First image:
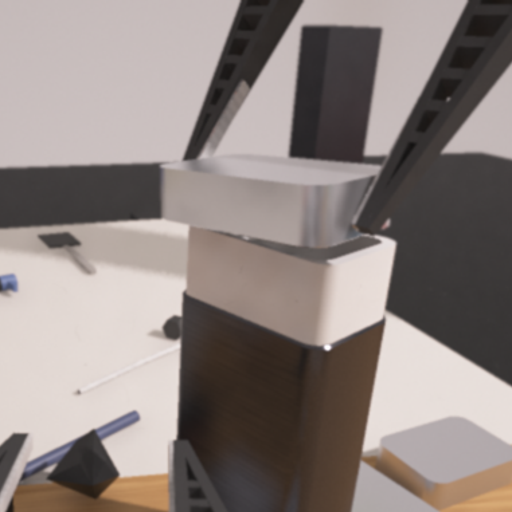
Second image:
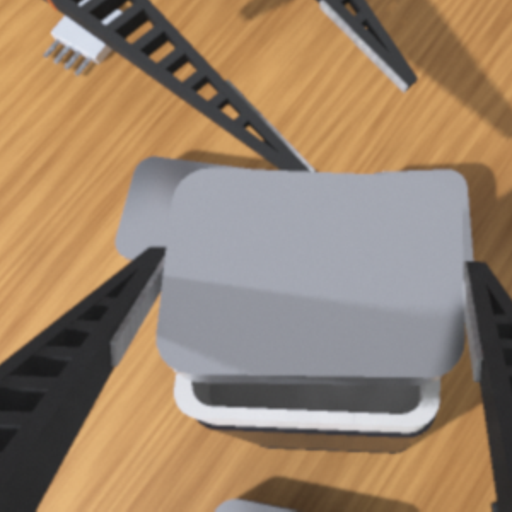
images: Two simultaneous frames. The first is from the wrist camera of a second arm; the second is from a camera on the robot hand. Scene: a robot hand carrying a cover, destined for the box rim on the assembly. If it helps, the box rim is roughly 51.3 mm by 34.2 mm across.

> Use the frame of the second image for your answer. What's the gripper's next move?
Swing the cover's tail end 4.0 degrees left, pivoting on its lower end. Move the cover 8.1 mm down in the image. Then push it straight on.
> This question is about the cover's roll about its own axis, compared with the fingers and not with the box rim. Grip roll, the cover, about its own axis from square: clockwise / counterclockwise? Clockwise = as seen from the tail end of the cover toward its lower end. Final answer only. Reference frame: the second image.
counterclockwise
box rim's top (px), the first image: (288, 231)
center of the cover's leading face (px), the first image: (270, 220)
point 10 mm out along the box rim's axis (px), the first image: (292, 196)
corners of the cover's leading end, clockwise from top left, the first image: (151, 218), (237, 199), (398, 223), (318, 251)
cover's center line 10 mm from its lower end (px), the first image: (272, 183)
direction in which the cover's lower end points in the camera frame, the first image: [0.02, 0.93, 0.36]
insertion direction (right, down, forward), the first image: [-0.03, 0.91, 0.40]
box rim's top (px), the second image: (312, 330)
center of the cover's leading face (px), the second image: (315, 285)
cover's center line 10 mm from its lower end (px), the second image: (316, 274)
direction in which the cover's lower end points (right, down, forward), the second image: [-0.11, 0.40, 0.91]
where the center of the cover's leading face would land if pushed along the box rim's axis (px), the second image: (316, 289)
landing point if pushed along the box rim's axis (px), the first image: (269, 236)
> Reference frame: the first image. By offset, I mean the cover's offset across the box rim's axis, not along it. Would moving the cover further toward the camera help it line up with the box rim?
No
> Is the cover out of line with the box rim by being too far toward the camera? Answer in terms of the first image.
Yes
